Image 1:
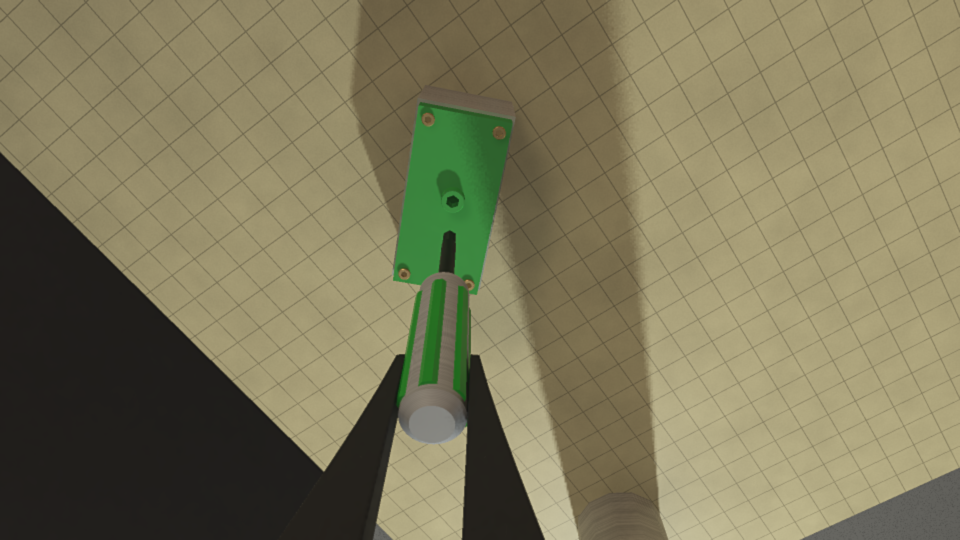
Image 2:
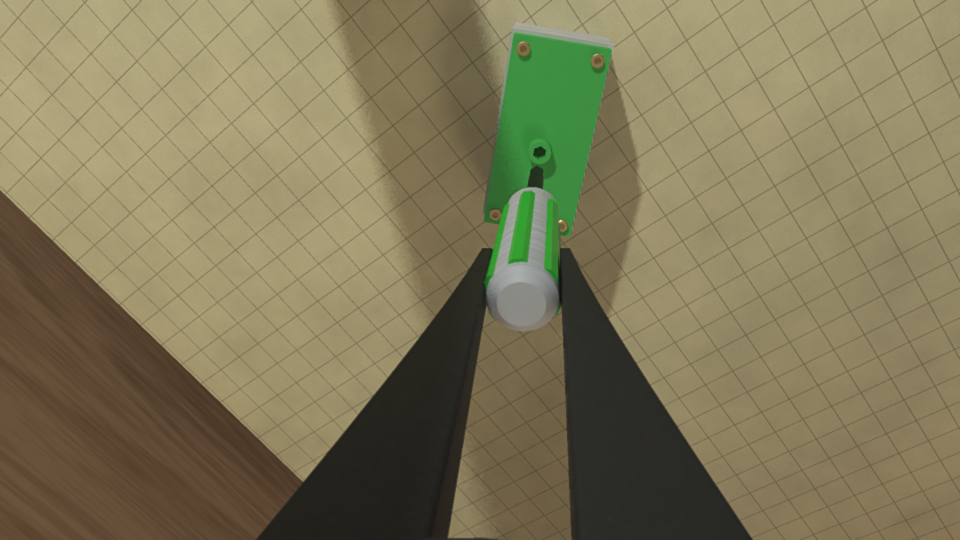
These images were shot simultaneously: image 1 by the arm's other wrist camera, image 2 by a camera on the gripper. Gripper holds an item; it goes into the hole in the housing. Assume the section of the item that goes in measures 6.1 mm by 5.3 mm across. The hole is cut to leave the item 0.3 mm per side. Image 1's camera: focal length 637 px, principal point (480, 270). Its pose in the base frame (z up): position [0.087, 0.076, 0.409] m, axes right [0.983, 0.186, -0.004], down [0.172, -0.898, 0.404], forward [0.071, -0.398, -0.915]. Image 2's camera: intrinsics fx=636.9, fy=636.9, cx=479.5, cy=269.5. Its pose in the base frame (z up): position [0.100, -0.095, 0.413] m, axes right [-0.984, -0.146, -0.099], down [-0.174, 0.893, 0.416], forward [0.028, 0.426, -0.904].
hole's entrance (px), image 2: (539, 153)

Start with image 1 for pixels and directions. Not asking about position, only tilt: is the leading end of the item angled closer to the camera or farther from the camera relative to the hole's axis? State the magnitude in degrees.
1.4° closer
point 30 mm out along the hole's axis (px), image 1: (449, 222)

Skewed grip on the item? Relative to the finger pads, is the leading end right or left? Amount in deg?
0.9° left
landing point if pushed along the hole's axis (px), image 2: (538, 148)

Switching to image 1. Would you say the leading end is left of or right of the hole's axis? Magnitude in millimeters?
0.9 mm right

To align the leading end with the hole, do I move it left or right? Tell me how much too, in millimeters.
0.9 mm left
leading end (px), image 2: (536, 172)

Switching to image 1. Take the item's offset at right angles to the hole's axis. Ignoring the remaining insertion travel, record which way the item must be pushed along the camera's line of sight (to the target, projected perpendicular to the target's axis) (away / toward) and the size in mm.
Toward, 2.1 mm
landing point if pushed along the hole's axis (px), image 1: (453, 206)
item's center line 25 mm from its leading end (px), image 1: (447, 260)
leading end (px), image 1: (449, 236)
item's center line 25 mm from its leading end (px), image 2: (534, 189)
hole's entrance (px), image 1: (452, 201)

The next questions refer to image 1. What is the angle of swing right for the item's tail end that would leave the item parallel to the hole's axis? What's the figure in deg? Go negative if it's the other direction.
-0.9
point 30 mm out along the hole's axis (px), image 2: (538, 170)
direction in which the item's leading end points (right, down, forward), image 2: [0.11, -0.39, 0.91]

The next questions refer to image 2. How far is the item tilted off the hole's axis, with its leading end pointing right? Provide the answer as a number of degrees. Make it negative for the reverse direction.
0.7
